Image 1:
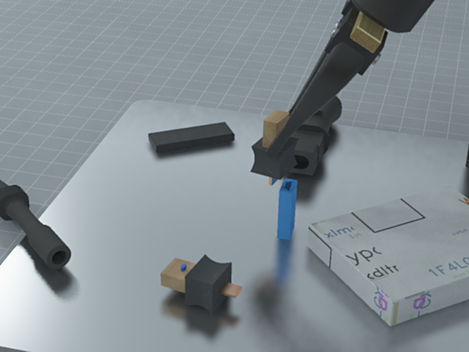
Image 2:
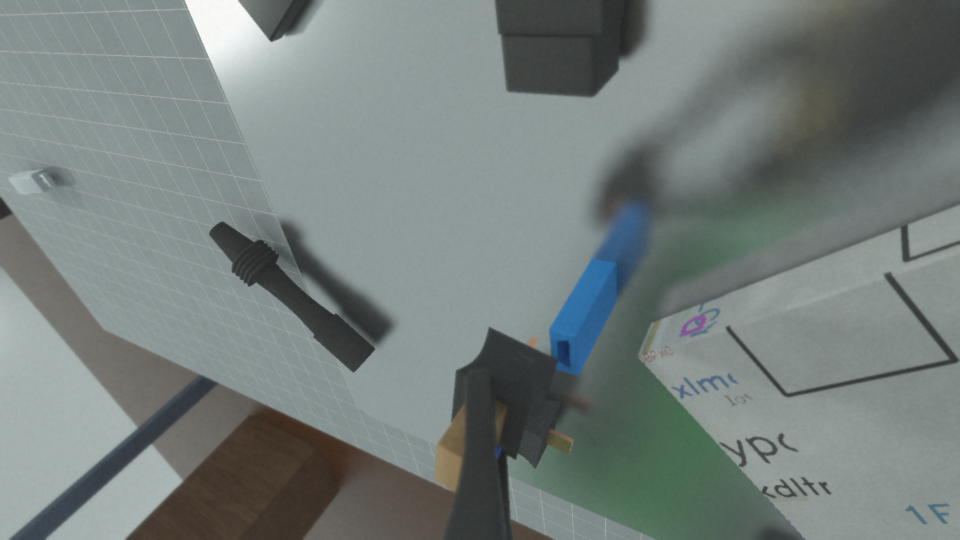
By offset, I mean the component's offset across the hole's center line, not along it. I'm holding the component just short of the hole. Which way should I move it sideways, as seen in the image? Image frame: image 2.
Right.
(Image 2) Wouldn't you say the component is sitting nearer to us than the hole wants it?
No
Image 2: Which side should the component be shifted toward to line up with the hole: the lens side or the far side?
the lens side
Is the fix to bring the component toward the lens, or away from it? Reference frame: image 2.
Toward the lens, 3 mm.
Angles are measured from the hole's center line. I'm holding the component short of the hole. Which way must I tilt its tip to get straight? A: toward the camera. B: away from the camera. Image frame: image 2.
A
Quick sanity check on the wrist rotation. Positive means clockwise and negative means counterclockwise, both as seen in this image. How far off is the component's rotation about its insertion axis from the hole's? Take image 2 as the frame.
14°
